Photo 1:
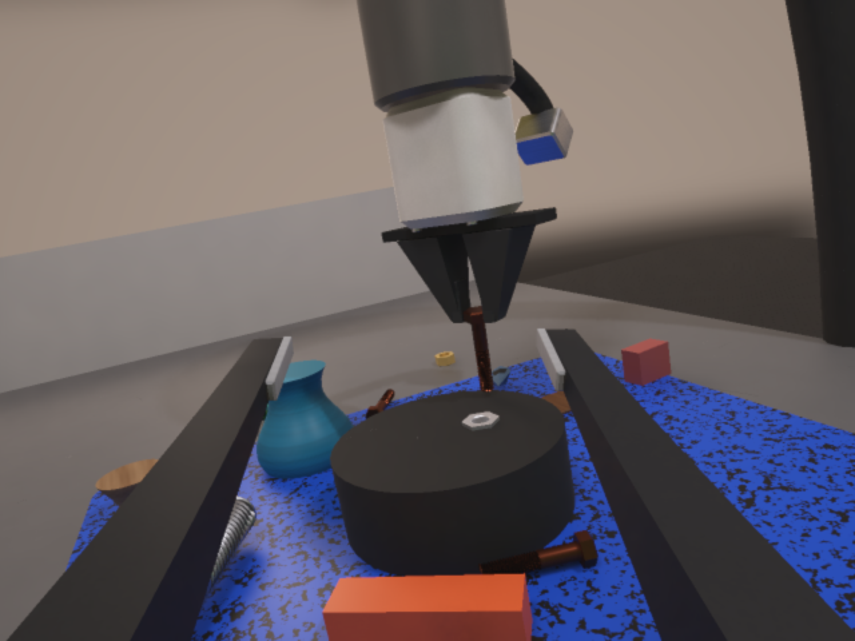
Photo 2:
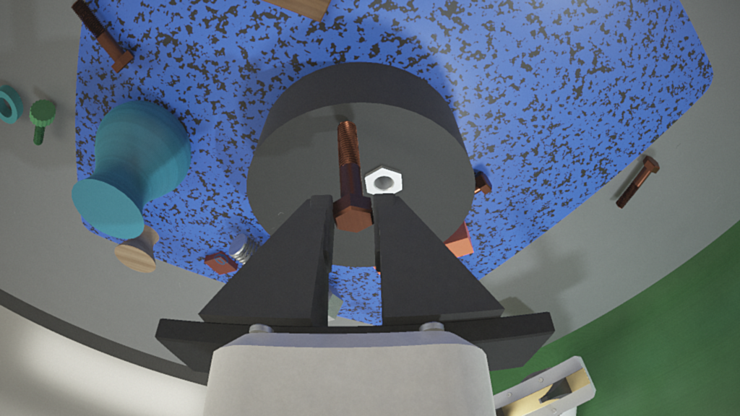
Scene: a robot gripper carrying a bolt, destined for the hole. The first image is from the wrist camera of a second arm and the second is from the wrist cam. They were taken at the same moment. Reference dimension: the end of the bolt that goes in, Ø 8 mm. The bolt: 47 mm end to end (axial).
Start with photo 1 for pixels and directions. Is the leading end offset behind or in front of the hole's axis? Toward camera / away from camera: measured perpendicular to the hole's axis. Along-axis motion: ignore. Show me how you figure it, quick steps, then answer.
Photo 1: leading end at (487, 389), hole at (480, 419)
Photo 2: leading end at (346, 127), hole at (383, 183)
Let g be the gap along the axis, d the offset away from photo 1's camera, and s the offset to the right in photo 1
s ≈ 6.2 mm
In photo 1 it looks 15.9 mm out along the axis: 0.93 g + 0.38 d = 15.9
In photo 2 it looks -23.7 mm out along the axis: 0.69 g - 0.62 d - 0.37 s = -23.7
Solving: g = 2.1 mm, d = 36.8 mm
Answer: behind
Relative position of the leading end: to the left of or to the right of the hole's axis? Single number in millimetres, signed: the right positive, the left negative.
6.2
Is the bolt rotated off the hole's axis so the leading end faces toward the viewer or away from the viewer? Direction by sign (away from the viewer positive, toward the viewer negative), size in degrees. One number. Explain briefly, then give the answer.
If it were straight, the bolt would be seen about 70° from end-on
It's seen about 65° from end-on
Its rear end leans 70 - 65 = 5° toward the viewer, so its leading end points away from the viewer
Answer: 5
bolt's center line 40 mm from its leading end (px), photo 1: (477, 322)
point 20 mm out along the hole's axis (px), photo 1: (474, 382)
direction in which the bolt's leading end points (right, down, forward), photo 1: [0.16, 0.94, 0.31]
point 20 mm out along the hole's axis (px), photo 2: (385, 215)
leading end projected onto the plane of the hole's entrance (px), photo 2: (346, 124)
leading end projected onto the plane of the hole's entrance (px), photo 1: (487, 392)
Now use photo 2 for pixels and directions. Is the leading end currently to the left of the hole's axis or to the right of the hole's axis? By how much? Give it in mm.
left, 15.8 mm
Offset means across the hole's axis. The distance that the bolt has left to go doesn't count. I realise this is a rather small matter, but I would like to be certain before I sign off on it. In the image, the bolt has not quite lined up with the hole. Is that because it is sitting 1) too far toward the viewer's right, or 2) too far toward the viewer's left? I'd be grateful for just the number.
2
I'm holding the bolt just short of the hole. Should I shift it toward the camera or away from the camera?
I should shift it away from the camera.
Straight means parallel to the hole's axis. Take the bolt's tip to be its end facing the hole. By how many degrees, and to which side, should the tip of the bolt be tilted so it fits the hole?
4° to the right
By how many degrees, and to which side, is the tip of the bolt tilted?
4° to the left
